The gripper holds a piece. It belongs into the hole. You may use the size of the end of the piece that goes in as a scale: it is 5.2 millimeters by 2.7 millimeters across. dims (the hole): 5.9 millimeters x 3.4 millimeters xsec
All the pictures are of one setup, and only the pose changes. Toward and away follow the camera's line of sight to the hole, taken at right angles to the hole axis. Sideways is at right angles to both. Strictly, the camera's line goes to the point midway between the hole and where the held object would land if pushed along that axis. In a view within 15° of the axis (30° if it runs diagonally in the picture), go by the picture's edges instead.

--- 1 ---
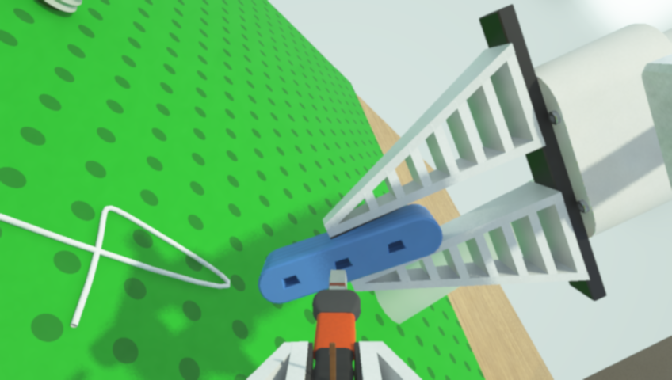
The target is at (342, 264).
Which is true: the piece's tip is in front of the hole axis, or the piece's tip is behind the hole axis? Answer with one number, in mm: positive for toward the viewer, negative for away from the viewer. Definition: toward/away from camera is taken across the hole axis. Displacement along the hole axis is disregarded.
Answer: 6.6
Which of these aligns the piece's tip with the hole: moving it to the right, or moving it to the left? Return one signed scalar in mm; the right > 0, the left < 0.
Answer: 1.6
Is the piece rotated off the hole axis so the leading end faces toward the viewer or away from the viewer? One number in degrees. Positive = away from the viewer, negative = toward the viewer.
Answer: 0

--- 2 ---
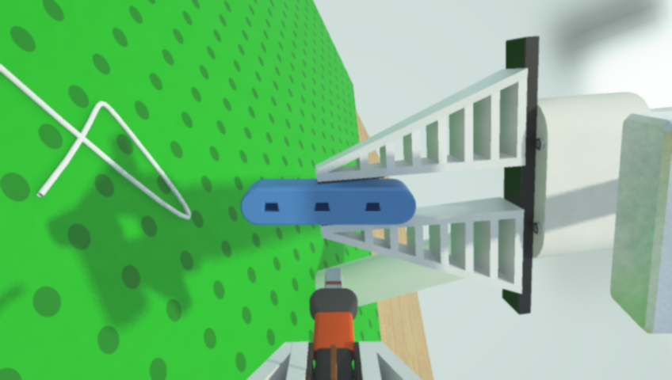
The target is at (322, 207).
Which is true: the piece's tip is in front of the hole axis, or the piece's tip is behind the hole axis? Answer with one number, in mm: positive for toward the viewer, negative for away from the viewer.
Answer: -7.7
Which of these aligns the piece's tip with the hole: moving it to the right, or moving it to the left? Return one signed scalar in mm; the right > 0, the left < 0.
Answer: -4.6
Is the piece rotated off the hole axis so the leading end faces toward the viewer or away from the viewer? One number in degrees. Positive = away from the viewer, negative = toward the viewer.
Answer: -1

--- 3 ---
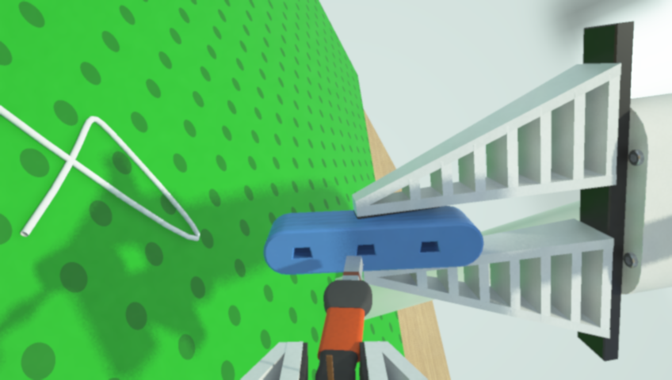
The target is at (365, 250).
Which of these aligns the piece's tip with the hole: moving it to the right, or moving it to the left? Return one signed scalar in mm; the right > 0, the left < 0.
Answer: 3.8
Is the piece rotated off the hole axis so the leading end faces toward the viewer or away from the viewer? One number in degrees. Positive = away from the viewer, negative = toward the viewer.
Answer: -5

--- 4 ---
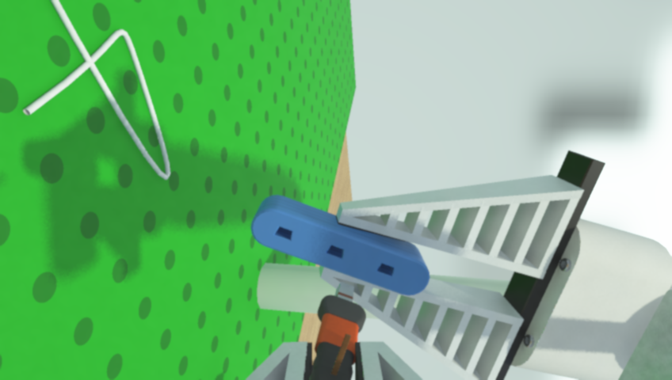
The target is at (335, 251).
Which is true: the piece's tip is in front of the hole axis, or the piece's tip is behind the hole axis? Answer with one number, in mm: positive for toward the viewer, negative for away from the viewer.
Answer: -0.5
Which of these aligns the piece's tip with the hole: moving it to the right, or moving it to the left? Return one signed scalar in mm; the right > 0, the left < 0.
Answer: -2.7
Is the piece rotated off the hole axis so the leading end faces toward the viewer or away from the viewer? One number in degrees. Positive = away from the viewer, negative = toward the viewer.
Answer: 8

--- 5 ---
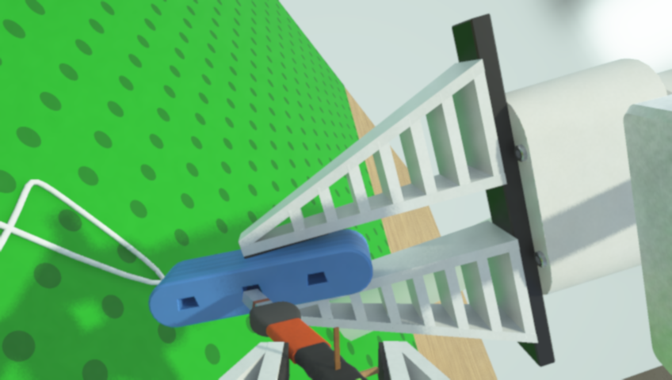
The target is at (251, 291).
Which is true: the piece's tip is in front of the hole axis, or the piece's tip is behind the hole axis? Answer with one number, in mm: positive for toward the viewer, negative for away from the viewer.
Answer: 0.0
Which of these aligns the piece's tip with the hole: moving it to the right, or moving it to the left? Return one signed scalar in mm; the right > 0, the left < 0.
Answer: 0.0
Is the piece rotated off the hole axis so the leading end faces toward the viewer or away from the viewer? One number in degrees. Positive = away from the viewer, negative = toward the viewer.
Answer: 17

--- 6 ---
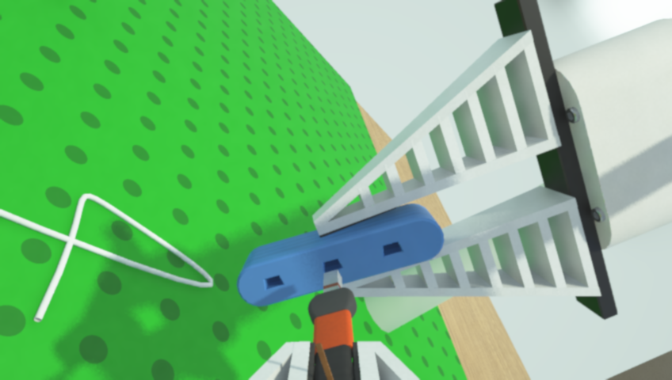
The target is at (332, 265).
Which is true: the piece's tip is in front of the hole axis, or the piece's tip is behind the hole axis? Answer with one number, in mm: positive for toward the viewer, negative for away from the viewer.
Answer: 0.3
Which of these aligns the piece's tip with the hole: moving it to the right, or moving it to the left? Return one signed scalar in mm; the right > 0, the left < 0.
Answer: 0.1
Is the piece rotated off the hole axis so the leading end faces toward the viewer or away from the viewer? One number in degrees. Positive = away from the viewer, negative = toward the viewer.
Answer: 0

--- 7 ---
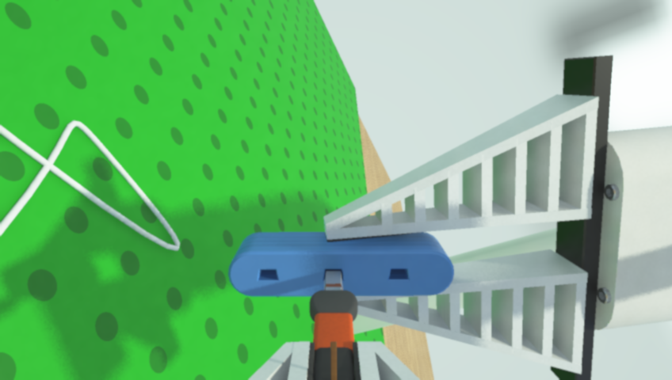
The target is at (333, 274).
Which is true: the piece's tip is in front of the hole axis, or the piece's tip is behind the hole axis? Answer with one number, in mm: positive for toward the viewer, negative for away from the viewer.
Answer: 0.0
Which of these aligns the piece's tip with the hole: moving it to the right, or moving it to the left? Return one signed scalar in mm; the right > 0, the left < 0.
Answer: 0.0
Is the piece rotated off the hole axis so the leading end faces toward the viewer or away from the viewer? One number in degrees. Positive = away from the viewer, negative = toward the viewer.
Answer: 0

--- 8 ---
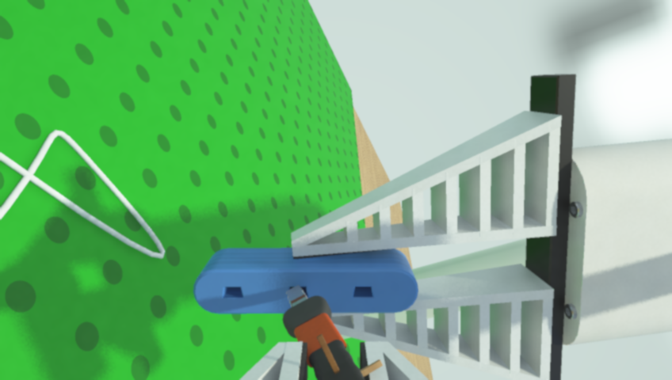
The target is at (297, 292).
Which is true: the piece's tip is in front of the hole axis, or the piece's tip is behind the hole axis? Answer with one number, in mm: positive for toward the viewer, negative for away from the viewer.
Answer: 0.4
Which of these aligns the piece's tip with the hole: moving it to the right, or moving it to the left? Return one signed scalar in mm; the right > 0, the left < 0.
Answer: 1.1
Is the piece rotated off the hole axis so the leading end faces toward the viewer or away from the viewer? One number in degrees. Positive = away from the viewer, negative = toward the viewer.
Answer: 10
